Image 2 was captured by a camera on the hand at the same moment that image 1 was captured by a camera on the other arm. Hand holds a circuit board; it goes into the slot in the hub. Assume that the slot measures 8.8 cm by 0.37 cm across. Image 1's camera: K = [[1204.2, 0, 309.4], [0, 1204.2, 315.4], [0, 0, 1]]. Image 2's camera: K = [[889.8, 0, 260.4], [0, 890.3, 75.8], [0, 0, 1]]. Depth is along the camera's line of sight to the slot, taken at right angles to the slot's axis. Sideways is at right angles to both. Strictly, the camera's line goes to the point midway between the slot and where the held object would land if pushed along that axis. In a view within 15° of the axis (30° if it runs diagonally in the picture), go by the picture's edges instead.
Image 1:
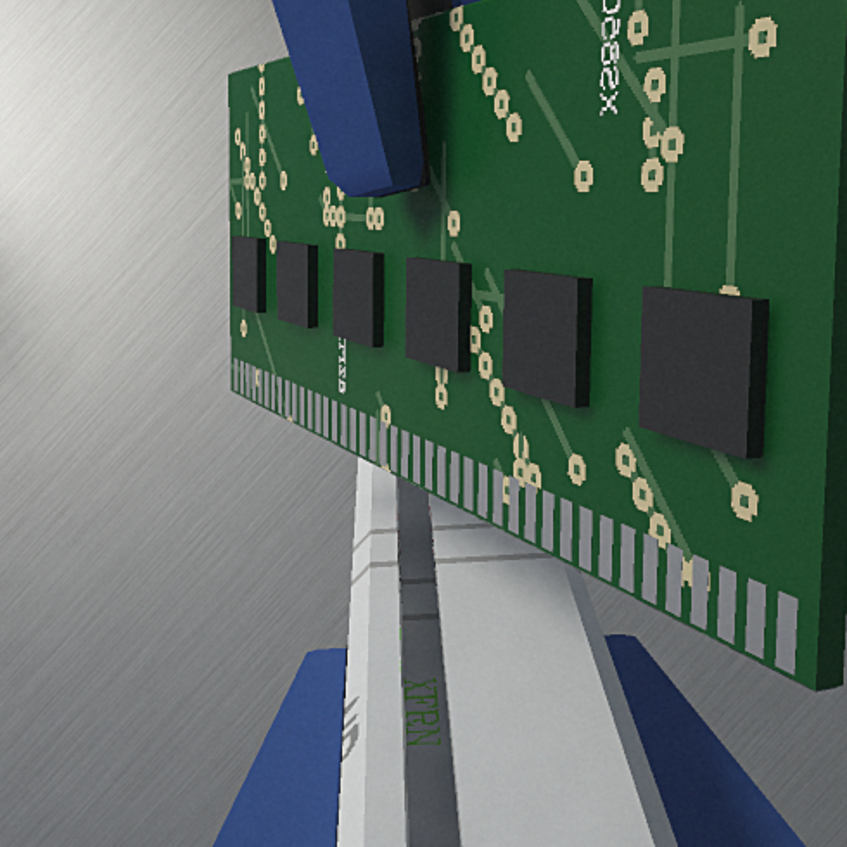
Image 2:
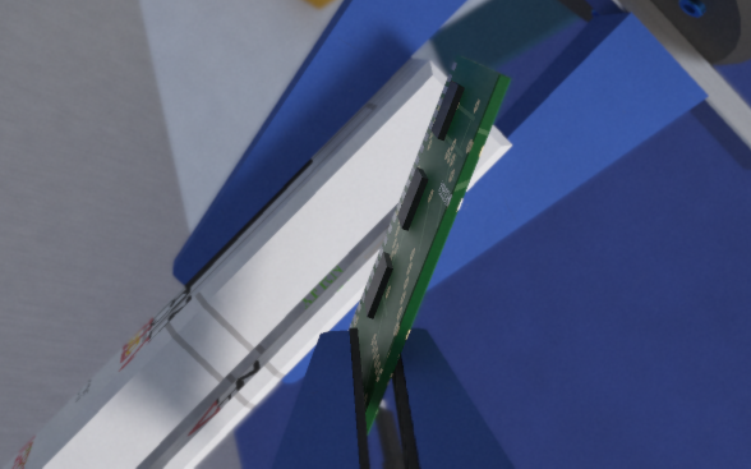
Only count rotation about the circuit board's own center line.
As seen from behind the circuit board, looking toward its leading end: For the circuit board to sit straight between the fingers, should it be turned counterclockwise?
yes
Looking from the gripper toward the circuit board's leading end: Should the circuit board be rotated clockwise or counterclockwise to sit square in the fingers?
counterclockwise
